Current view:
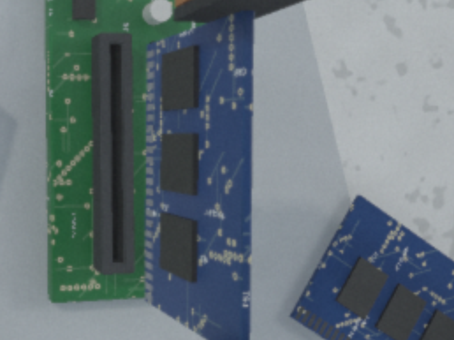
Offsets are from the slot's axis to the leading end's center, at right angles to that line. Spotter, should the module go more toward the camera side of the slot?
No
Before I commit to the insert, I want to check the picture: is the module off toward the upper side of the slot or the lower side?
It's off toward the lower side in the picture.
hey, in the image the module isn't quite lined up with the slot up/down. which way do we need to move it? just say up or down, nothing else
up
